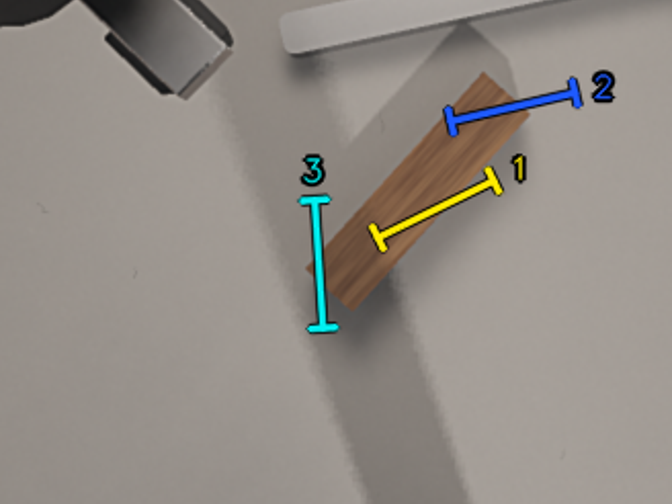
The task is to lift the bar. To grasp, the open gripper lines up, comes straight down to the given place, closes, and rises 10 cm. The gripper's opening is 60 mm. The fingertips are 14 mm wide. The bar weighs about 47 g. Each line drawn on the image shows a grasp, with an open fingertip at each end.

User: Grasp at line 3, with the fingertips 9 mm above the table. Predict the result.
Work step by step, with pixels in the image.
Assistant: Open fingertips: (314, 200) and (323, 328)
Way in: clear.
The fingers overlap it by 13 mm from their tips.
They meet a corner or a slope.
That's too steep for friction to hold.
Answer: It slips out as the fingers close.
